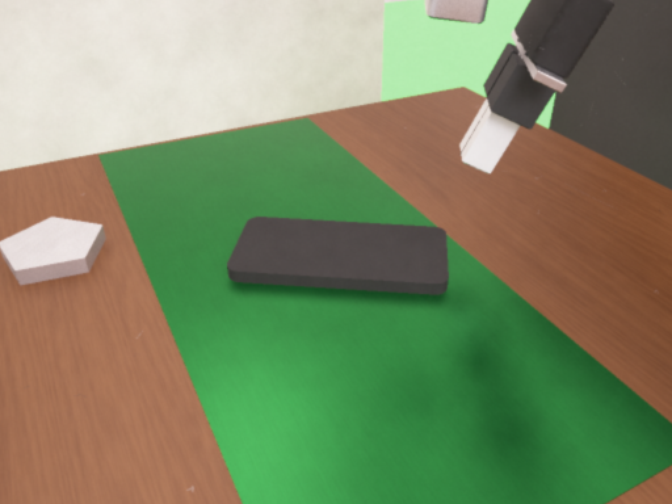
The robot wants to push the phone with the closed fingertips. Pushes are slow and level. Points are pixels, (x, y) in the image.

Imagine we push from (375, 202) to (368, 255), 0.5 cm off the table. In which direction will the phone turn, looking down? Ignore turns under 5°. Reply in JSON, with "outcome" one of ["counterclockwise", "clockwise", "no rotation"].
{"outcome": "clockwise"}

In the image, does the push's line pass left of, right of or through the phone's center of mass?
Right of it

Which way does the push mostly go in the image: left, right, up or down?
down
